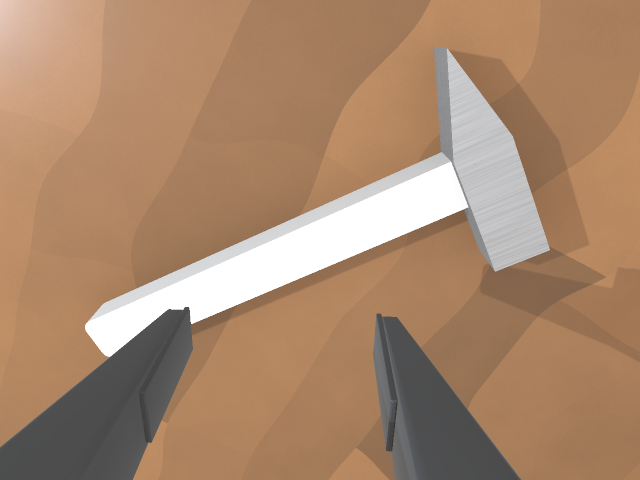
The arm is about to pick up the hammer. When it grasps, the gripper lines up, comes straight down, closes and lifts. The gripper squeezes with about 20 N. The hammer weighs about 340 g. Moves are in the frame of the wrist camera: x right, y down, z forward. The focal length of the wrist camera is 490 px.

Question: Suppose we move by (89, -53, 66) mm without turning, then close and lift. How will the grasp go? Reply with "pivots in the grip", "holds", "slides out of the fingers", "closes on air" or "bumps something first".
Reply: bumps something first

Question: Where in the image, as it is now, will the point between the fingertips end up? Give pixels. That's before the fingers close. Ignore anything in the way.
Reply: (517, 168)
